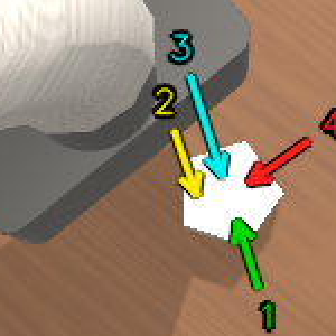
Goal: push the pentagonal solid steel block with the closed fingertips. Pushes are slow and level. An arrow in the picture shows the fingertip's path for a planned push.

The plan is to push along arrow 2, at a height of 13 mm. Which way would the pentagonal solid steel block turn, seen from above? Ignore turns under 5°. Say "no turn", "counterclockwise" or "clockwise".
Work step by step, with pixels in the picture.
The push goes from [174, 132] to [196, 194].
In the picture, it goes mostly down.
The center of mass is at [228, 195].
The push's line passes left of the center of mass.
Pushing down, left of the center of mass, turns it counterclockwise.
Answer: counterclockwise
